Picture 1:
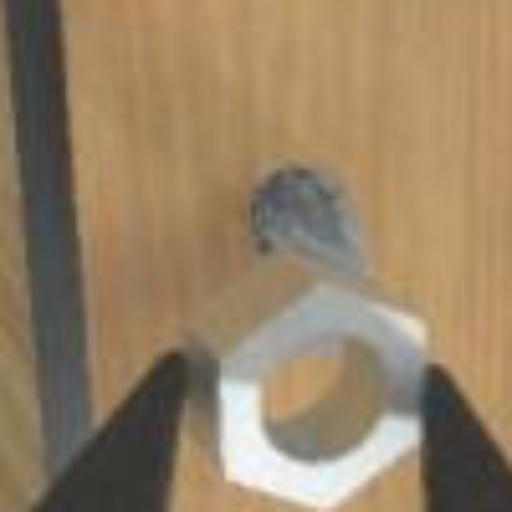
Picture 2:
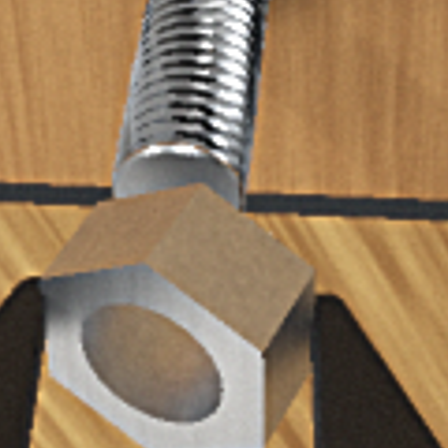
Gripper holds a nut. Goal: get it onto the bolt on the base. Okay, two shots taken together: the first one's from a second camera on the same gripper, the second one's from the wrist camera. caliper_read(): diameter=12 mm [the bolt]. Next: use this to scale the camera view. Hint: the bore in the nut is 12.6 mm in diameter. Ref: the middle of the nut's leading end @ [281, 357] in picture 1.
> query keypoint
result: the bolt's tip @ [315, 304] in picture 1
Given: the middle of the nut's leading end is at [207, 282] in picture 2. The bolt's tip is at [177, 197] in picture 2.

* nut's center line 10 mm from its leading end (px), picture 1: [324, 398]
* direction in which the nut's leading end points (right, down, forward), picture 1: [-0.32, -0.35, 0.88]
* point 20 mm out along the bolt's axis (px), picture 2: [150, 369]
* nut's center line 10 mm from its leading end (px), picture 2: [152, 363]
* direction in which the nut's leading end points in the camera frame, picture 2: [0.49, -0.63, 0.60]
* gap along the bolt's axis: 11.0 mm
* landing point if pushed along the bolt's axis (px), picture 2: [219, 191]
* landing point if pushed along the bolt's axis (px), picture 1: [277, 315]

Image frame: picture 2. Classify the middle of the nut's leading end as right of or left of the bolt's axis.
right

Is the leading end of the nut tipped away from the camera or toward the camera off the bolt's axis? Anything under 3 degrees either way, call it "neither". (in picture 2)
neither

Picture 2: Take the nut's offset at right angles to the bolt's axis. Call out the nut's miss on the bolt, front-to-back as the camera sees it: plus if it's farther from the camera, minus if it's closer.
-1.5 mm

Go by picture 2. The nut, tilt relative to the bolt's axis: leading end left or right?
right

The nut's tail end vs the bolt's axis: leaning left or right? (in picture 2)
left

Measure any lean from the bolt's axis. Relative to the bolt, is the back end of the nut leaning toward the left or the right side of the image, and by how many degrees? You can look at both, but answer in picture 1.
Toward the right side, 20 degrees

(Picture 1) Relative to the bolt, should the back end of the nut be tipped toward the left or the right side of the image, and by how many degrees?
Toward the left side, 20 degrees
